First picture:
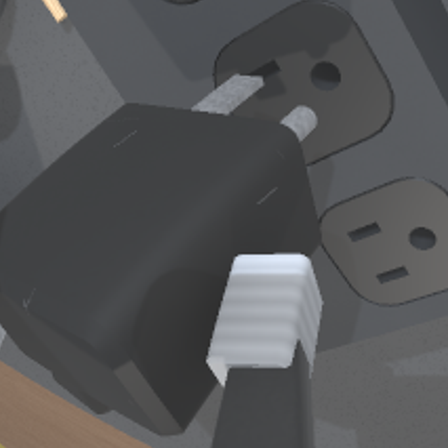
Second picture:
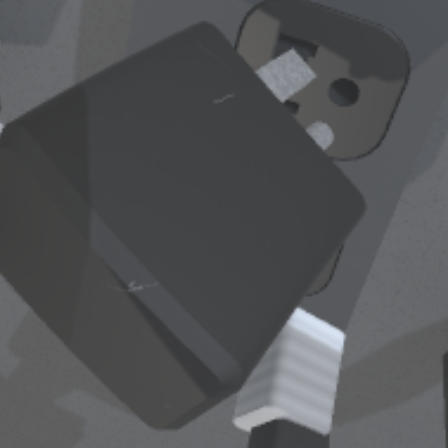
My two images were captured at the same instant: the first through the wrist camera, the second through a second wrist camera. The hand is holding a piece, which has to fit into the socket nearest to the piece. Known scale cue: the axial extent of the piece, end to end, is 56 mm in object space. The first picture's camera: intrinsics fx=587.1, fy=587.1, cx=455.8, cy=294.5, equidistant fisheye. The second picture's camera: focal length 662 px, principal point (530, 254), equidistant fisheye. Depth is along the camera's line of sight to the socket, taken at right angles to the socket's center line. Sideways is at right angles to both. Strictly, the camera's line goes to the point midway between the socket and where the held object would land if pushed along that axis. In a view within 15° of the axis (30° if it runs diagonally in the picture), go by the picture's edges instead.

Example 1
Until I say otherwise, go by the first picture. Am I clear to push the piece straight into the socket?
Not yet. Swing the piece's rear end 17° right and 7° up in the image, pivoting on its tip. Roll it 26° counterclockwise, as seen from its rear end. Shift the piece 1 mm right and 1 mm up in the image. Then push it straight in.
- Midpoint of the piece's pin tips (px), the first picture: (279, 112)
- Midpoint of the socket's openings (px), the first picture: (300, 89)
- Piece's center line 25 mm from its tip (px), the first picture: (189, 196)
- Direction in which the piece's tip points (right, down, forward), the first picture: [0.37, -0.70, 0.62]
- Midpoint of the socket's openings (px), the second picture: (314, 83)
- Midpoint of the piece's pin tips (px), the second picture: (299, 108)
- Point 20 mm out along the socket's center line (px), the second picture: (294, 139)
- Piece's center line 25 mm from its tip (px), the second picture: (221, 172)
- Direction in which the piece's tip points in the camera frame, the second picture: [0.17, -0.54, 0.83]
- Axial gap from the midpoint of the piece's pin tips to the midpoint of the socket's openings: 10 mm
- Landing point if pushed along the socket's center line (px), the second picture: (309, 82)
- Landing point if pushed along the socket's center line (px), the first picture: (297, 91)
